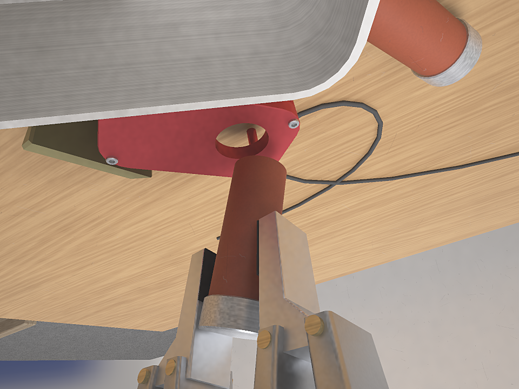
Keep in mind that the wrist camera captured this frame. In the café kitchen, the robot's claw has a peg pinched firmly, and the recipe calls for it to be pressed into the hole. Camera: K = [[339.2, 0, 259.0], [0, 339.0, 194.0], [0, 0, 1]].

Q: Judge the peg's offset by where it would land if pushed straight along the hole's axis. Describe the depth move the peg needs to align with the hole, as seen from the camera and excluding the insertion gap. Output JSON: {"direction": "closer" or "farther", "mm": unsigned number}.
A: {"direction": "closer", "mm": 7.6}

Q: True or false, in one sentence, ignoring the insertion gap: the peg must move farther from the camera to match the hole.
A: False, it must not move farther from the camera.

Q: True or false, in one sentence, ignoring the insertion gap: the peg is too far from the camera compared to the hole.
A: True, it is too far from the camera.

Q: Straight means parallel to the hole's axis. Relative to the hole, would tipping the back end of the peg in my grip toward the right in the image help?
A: Yes

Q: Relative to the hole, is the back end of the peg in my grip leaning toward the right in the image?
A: No

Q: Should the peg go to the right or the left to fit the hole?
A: It should go to the left.

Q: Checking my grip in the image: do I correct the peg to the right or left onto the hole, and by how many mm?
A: Left, 5.3 mm
